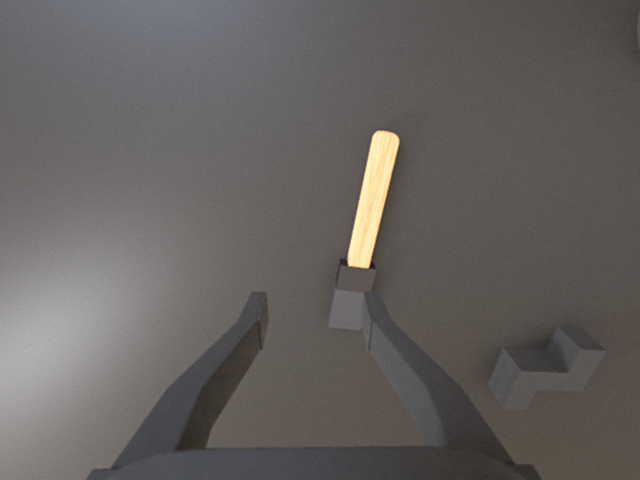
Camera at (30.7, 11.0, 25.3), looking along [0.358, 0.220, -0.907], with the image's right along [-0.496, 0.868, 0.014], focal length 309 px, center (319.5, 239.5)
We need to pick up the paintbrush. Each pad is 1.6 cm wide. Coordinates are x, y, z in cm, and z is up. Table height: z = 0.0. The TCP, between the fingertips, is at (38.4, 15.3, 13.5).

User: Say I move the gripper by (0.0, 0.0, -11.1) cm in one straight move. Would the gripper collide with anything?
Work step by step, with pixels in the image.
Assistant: Path of the gripper's tip: (315, 306) to (315, 220)
Height above the table: 13.5 cm to 2.3 cm
Nothing is in the way.
Answer: No

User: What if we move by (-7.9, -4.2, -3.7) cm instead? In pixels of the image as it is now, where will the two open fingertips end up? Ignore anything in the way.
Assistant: (270, 93) and (367, 94)

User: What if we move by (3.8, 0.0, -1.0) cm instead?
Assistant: (239, 345) and (321, 345)
